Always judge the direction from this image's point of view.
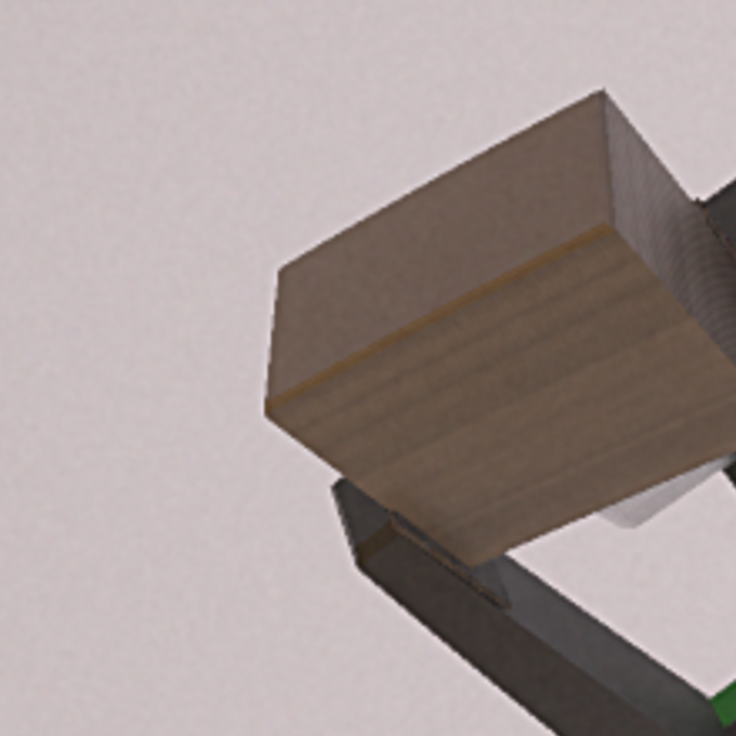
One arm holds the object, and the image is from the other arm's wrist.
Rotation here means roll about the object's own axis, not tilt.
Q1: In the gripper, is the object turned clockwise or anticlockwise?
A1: clockwise
